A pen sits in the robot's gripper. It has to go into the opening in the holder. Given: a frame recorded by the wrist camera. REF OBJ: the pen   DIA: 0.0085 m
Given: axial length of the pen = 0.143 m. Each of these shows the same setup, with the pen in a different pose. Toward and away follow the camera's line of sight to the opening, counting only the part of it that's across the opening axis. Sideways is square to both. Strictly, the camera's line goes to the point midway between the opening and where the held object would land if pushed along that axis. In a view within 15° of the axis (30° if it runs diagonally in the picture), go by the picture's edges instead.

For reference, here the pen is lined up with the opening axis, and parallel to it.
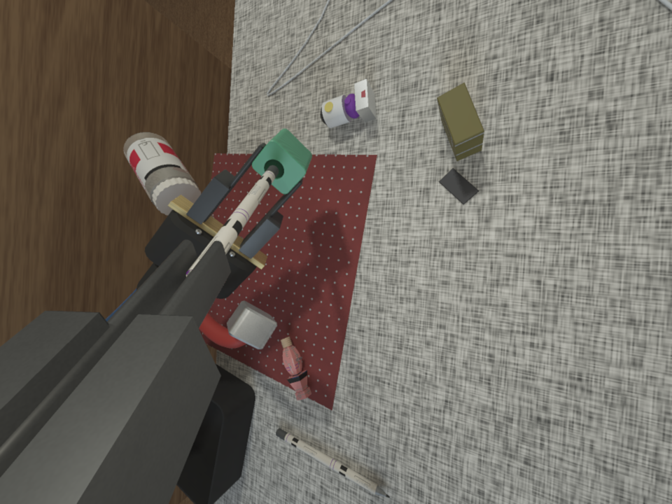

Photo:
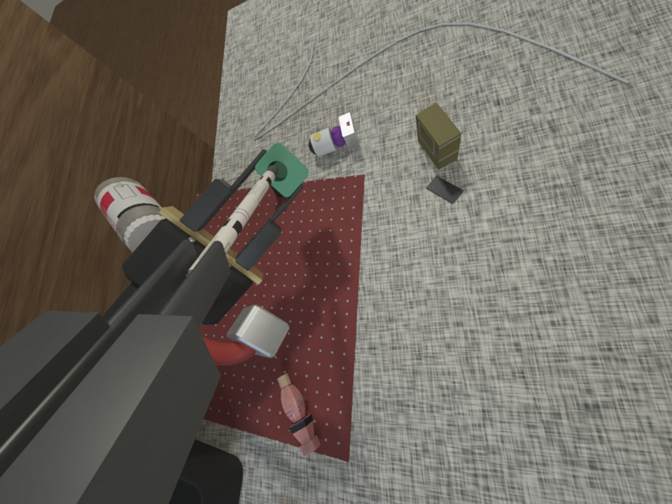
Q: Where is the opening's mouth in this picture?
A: (277, 171)
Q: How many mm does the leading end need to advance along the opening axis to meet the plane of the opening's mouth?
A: Hard to tell when looking along the axis: probably 0 to 14 mm. A side view would settle it.

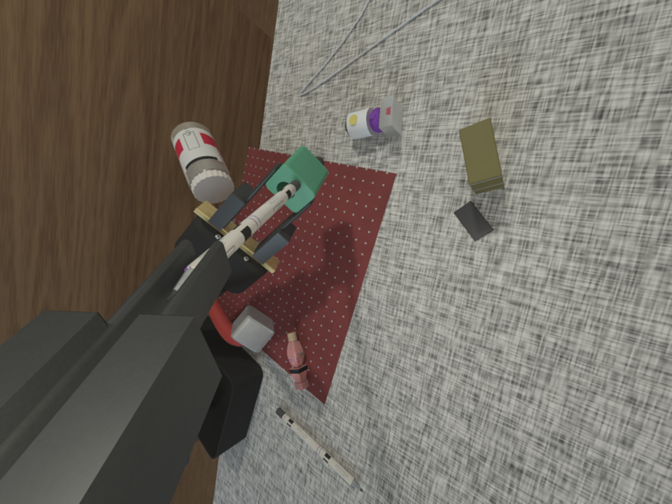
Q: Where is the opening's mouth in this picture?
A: (285, 190)
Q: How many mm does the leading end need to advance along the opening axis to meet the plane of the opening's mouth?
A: 1.1 mm

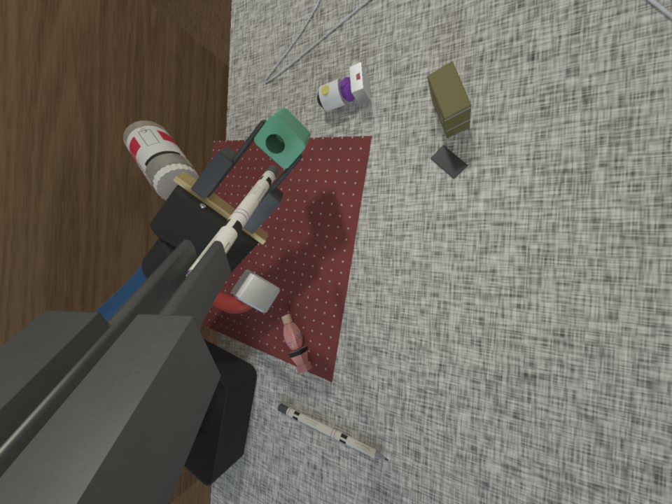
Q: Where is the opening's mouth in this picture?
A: (275, 144)
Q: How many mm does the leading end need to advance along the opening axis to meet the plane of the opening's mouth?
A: Hard to tell from this far: probably 11 to 36 mm. A closer look would help.

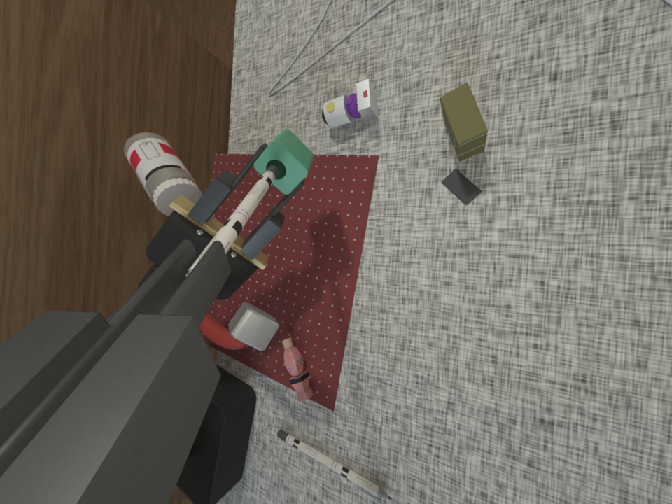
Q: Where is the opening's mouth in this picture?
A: (276, 170)
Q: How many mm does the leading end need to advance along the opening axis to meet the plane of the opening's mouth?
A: 0.2 mm

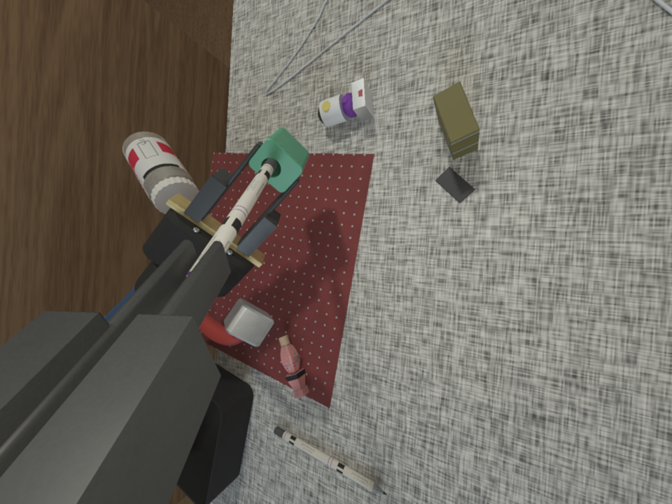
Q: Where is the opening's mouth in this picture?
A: (271, 168)
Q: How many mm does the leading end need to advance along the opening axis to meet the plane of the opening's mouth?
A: 3.3 mm

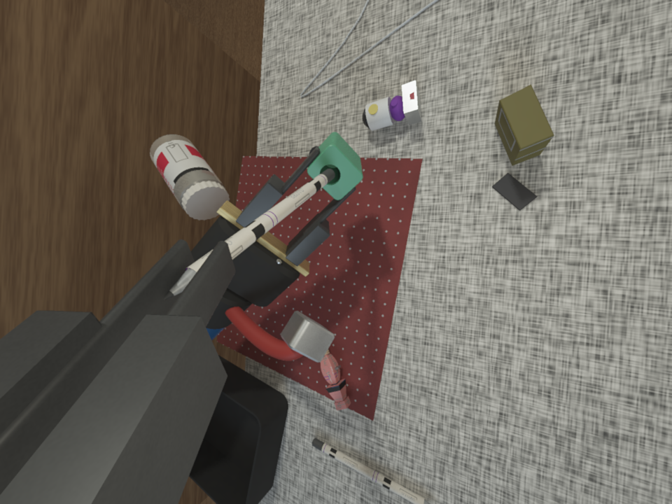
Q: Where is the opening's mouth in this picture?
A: (330, 175)
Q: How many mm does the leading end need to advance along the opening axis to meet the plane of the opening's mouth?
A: 1.3 mm
